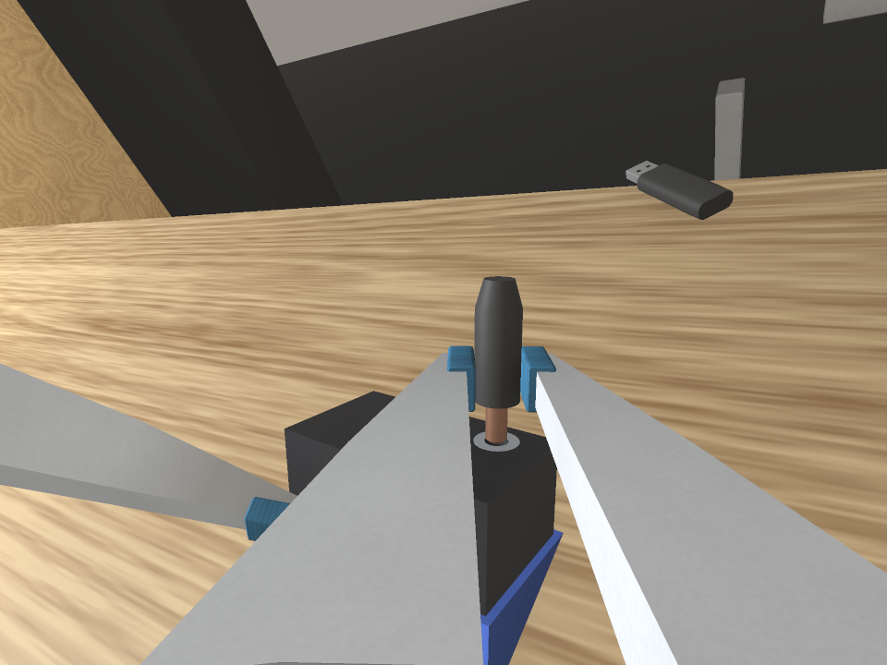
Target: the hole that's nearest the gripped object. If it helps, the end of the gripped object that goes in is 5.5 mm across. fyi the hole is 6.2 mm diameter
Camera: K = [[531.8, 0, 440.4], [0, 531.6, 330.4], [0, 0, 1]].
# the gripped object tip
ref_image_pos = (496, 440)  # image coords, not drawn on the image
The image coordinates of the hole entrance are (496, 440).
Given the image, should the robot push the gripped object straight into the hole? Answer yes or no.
Yes. It's lined up and straight, so slide it straight in.
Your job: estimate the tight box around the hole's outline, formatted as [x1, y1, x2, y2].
[484, 435, 508, 446]
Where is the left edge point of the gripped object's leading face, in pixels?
(488, 440)
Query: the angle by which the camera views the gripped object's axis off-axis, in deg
64.2 deg
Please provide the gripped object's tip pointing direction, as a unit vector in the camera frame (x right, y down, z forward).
[0.01, 0.97, 0.25]
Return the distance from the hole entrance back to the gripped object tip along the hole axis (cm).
0.02 cm
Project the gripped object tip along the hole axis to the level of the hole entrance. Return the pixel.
(496, 441)
